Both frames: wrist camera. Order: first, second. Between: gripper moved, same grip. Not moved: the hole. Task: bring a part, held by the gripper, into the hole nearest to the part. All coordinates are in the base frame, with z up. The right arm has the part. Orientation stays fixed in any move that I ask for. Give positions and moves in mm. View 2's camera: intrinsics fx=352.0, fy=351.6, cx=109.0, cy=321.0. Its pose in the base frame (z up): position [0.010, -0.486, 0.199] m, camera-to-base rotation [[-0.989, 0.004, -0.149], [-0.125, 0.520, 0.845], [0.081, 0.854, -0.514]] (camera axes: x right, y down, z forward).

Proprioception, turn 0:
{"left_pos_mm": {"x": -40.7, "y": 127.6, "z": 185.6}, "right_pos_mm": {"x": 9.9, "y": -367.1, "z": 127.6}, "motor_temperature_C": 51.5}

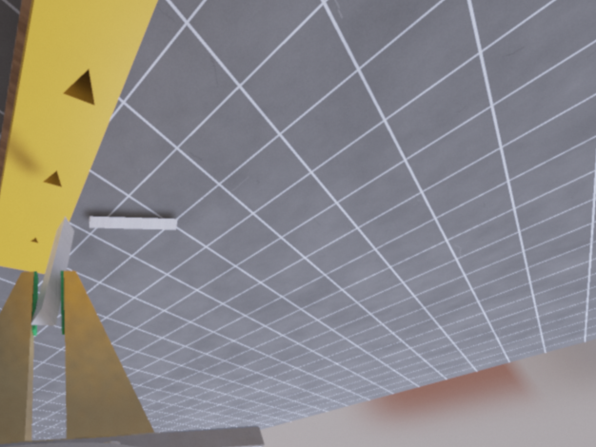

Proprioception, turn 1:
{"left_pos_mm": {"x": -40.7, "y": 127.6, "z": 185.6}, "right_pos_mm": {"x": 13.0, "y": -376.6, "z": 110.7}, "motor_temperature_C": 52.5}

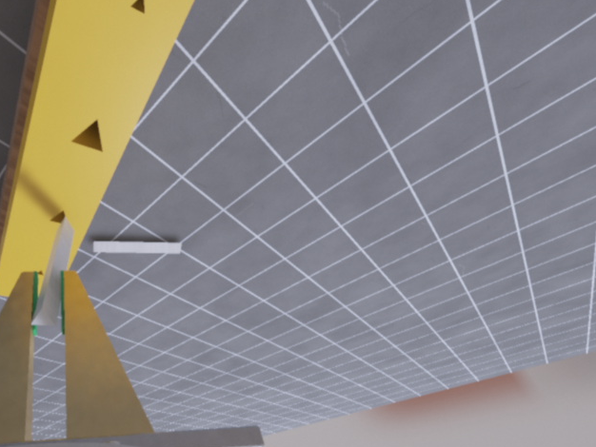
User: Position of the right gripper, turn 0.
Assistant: {"x": 9.9, "y": -367.1, "z": 127.6}

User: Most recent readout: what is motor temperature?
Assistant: 52.5 C

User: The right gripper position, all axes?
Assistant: {"x": 13.0, "y": -376.6, "z": 110.7}

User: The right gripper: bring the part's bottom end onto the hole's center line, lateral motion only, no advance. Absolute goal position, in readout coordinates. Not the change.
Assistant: {"x": 15.4, "y": -377.2, "z": 110.7}
